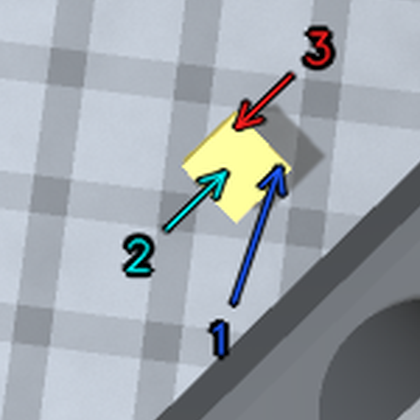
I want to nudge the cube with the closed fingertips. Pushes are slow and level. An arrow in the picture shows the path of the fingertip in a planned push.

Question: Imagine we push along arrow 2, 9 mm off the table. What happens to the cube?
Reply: It slides along with almost no turn.
